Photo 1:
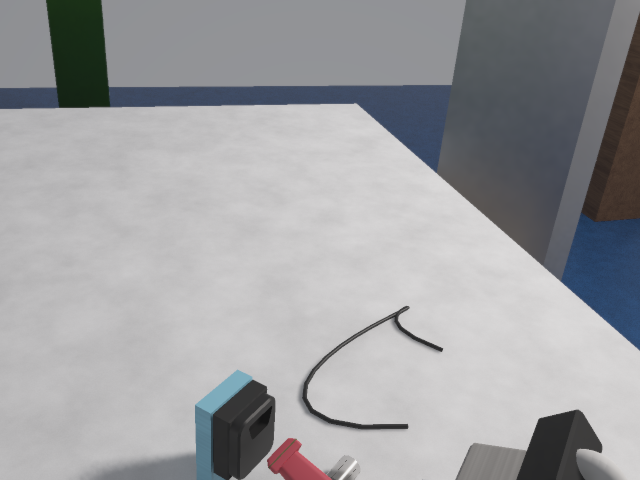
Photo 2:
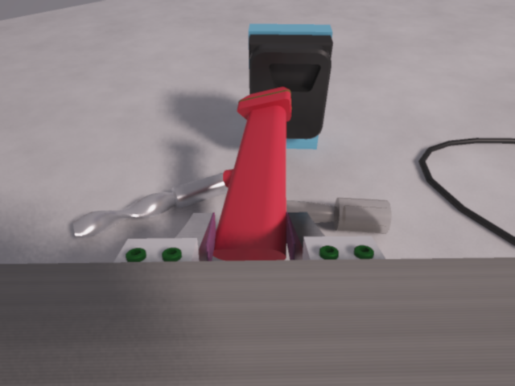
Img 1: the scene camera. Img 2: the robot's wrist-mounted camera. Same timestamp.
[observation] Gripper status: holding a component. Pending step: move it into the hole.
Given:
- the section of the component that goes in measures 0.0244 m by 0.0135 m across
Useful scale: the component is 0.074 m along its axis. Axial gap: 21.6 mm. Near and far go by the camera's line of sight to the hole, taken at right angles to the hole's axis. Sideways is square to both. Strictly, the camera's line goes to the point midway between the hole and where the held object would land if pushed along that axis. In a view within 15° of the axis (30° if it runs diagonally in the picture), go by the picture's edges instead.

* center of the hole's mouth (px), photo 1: [260, 424]
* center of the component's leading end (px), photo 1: [277, 450]
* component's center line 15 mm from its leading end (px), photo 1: [294, 468]
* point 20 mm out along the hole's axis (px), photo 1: [286, 437]
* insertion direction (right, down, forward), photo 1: [-0.85, -0.30, 0.44]
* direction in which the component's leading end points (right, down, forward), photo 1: [-0.73, -0.61, 0.31]
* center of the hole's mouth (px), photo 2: [294, 78]
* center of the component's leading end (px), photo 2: [269, 99]
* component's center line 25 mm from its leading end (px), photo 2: [262, 143]
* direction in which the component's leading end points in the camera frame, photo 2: [0.12, -0.88, 0.47]
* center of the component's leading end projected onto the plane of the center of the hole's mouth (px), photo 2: [270, 79]
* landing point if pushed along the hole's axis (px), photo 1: [249, 435]
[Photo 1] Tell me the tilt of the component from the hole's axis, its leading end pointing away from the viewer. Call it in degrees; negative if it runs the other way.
-13
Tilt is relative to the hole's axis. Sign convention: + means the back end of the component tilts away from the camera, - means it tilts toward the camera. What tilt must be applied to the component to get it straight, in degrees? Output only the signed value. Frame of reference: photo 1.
-13
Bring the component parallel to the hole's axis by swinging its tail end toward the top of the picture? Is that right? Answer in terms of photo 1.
yes
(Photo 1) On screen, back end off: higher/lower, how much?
Lower, 16°
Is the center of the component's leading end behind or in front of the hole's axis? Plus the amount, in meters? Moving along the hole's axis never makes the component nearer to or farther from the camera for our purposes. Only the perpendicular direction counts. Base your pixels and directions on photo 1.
0.0071 m in front
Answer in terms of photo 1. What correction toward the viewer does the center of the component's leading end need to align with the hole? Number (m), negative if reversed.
-0.0071
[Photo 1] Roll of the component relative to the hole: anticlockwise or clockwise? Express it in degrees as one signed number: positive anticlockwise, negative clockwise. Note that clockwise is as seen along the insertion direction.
22
